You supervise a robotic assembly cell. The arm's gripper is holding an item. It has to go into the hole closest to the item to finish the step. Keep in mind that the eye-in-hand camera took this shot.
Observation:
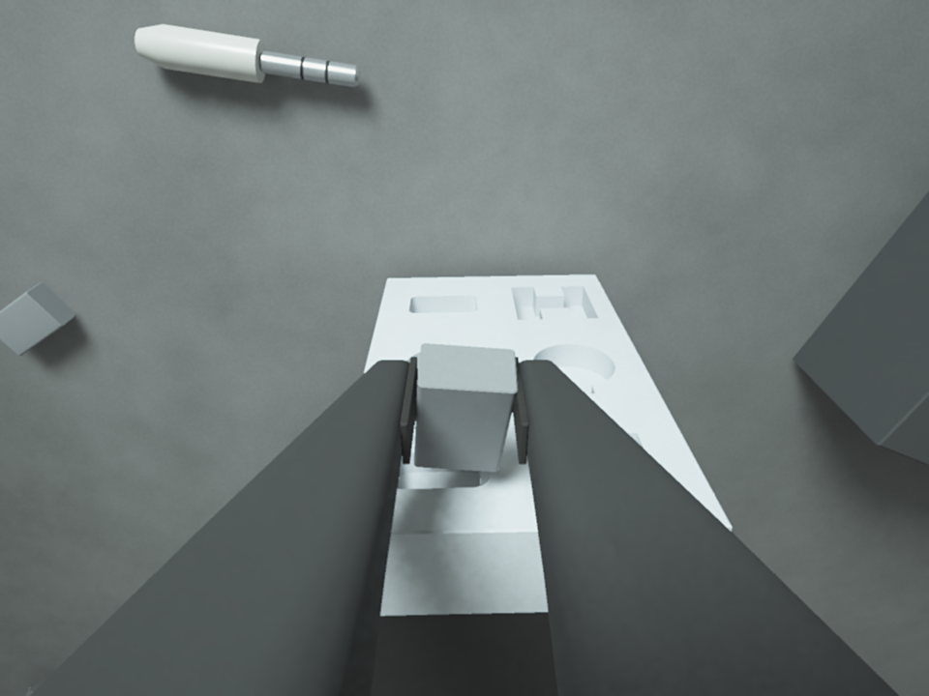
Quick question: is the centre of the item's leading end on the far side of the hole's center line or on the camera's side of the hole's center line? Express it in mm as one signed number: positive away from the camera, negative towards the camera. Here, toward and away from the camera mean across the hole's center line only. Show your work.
Leading end at (456, 448), hole at (437, 463)
Gap along the axis ≈ 9.2 mm
Pushed straight in, it lands at (457, 483)
Its miss has a component of 21.2 px towards the camera
Scale that way ≈ 3.21 px/mm
Offset = 21.2 / 3.21 = 6.6 mm
So: -6.6
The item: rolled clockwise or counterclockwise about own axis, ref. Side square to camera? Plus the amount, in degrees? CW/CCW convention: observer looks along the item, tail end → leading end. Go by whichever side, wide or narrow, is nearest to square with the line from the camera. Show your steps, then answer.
Across its leading end, its midline runs from (415, 445) to (498, 450)
Square to the camera, that would run from (415, 442) to (498, 453)
So it's rolled about 5° counterclockwise
So: Counterclockwise, 5 deg
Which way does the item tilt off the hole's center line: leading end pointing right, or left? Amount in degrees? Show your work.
Leading end at (456, 448)
20 mm back along its center line: (465, 382)
If it were straight, that would be at (454, 360)
The difference has a component of 9.8 px right
At about 5.65 px/mm, that's 9.8 / 5.65 = 1.7 mm
Its tail end leans asin(1.7 / 20) = 5° that way, so its leading end points left
So: Left, 5 deg
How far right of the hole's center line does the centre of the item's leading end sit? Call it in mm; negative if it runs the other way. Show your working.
Leading end at (456, 448), hole at (437, 463)
Gap along the axis ≈ 9.2 mm
Pushed straight in, it lands at (457, 483)
Its miss has a component of 19.3 px right
Scale that way ≈ 4.78 px/mm
Offset = 19.3 / 4.78 = 4.0 mm
So: +4.0
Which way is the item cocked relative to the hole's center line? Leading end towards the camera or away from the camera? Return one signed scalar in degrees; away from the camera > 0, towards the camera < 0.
+17
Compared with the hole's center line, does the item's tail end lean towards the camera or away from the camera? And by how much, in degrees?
Towards, 17 deg
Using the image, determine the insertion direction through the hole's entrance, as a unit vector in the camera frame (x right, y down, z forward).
[0.01, 0.87, 0.49]
